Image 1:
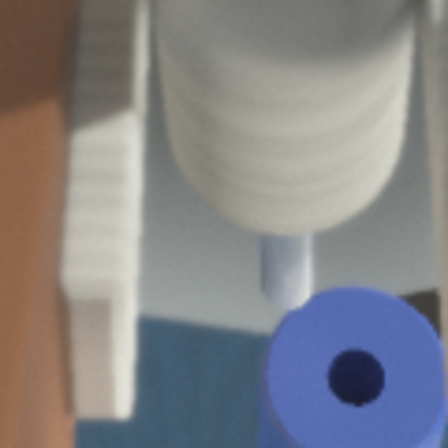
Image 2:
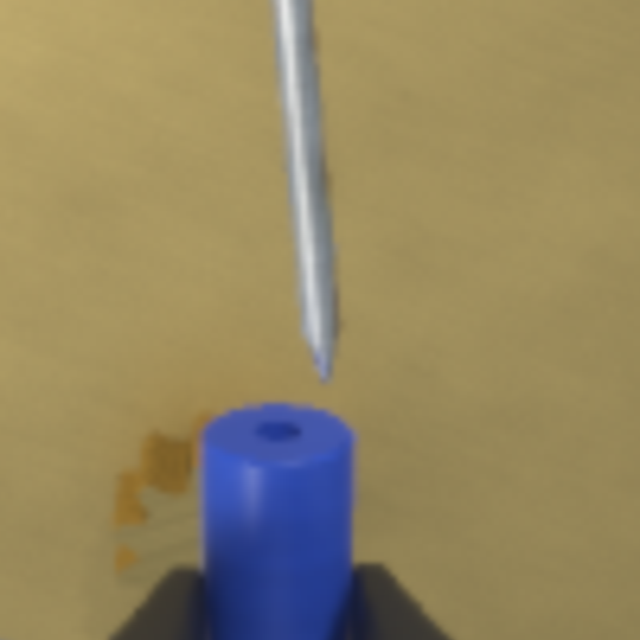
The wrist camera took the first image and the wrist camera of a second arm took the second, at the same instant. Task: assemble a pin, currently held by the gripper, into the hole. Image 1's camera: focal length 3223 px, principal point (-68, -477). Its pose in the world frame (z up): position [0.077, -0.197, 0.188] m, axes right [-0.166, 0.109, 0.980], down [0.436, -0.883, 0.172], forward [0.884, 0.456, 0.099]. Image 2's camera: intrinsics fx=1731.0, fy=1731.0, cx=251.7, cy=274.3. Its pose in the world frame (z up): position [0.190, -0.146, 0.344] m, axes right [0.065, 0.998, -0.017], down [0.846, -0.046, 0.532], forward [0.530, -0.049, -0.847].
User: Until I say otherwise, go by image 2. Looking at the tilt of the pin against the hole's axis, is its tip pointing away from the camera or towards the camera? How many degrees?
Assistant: 1° towards

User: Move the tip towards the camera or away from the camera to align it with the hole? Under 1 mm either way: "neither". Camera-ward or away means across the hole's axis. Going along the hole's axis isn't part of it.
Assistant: towards

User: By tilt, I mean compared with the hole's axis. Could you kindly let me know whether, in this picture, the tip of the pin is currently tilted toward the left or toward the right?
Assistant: The tip is tilted toward the right.

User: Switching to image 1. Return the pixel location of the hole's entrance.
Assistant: (356, 377)

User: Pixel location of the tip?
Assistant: (287, 300)

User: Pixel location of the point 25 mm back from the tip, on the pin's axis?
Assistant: (286, 200)

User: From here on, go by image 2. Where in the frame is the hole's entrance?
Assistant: (277, 431)

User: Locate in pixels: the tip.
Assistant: (326, 383)

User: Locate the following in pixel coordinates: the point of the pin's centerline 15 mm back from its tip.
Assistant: (309, 194)

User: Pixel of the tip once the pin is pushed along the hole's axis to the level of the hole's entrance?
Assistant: (326, 409)

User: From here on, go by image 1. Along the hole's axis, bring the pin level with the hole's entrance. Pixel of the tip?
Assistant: (286, 311)

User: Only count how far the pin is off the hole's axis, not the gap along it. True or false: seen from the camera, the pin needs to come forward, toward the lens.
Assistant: True

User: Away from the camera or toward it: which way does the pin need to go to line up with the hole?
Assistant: toward

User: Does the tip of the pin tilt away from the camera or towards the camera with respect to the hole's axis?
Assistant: away

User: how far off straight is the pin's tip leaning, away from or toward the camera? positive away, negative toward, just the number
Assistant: +5°
